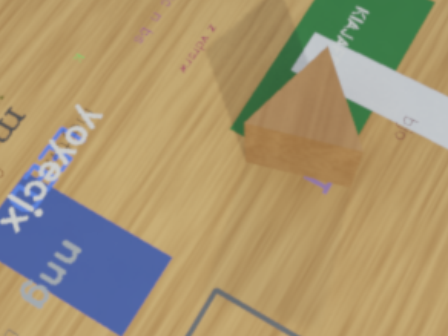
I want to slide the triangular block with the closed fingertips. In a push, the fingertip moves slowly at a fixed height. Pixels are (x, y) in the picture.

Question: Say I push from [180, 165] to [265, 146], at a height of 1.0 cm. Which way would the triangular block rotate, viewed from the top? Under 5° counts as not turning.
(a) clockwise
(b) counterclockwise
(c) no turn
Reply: c
